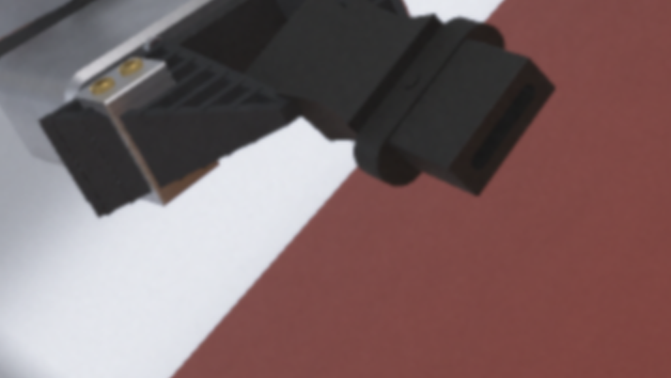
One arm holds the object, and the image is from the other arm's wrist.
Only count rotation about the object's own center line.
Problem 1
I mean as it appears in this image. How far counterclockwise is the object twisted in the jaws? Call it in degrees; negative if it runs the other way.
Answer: 20
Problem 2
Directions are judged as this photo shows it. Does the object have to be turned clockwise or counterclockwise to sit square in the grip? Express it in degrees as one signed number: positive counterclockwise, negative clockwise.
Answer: -20
